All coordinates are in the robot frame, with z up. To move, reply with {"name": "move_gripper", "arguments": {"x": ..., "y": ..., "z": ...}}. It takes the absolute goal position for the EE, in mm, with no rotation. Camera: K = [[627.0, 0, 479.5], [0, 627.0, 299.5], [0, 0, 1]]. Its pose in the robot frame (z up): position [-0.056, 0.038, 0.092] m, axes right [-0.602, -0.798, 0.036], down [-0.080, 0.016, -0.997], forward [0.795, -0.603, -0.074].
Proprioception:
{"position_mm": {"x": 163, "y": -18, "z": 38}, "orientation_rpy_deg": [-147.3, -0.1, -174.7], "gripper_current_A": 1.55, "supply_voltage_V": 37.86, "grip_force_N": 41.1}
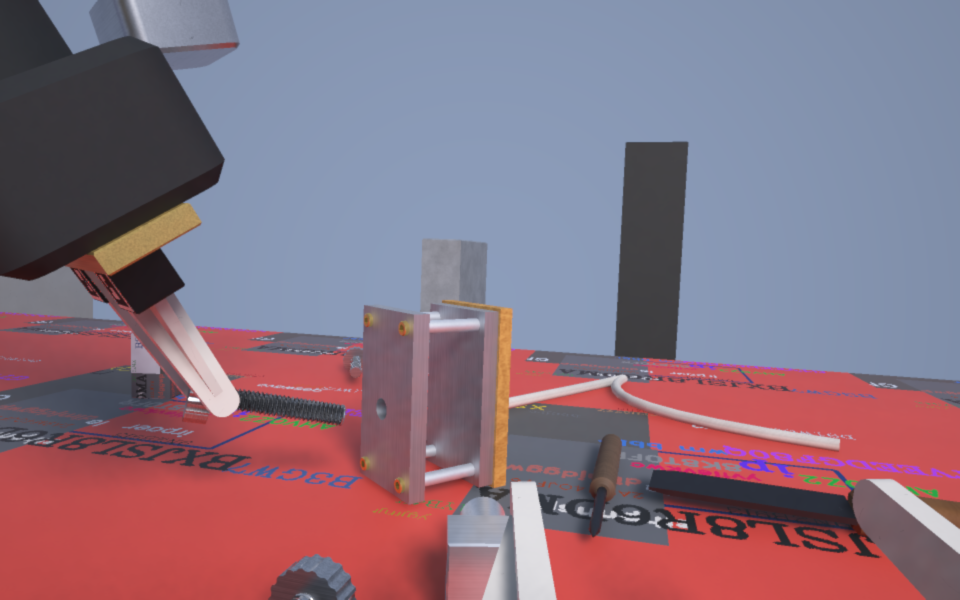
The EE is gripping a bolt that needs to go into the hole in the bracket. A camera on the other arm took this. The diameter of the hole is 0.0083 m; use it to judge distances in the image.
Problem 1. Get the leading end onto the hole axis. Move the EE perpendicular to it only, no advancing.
{"name": "move_gripper", "arguments": {"x": 165, "y": -18, "z": 38}}

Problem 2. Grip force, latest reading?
41.1 N
